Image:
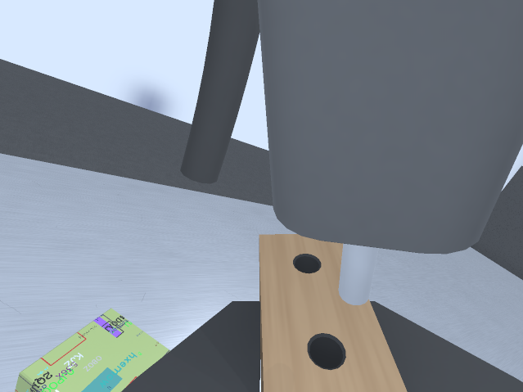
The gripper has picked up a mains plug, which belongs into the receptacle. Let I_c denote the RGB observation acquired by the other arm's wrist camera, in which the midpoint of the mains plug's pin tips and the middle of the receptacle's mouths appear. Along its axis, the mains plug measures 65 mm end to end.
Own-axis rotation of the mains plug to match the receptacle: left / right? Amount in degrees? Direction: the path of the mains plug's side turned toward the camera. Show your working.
Across its tip, its midline runs from [342, 247] to [367, 250]
Matched to the receptacle, that would run from [342, 250] to [366, 248]
So it's rolled about 17° left
Answer: right, 17°
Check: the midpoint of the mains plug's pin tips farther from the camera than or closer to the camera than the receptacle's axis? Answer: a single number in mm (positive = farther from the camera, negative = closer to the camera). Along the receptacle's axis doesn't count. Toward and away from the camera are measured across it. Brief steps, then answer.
Tip at [354, 249], receptacle at [315, 300]
Gap along the axis ≈ 9.5 mm
Pushed straight in, it lands at [346, 287]
Its miss has a component of 20.1 px farther from the camera
Scale that way ≈ 4.12 px/mm
Offset = 20.1 / 4.12 = 4.9 mm
Answer: 4.9
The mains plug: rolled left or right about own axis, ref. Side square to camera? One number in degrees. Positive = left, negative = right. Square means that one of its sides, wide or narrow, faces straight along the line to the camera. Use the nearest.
-4
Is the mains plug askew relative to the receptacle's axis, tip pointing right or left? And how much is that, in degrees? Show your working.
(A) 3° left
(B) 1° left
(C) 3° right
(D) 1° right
Tip at [354, 249]
30 mm back along its center line: [379, 64]
If it were straight, that would be at [394, 60]
The difference has a component of 15.1 px left
At about 8.96 px/mm, that's 15.1 / 8.96 = 1.7 mm
Its tail end leans asin(1.7 / 30) = 3° that way, so its tip points right
Answer: C
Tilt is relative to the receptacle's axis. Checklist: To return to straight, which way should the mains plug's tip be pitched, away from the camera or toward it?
The tip should be pitched 5° toward the camera.
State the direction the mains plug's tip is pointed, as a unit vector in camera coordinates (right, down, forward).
[0.08, 0.82, 0.57]
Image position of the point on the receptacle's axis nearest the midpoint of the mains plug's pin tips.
[320, 261]
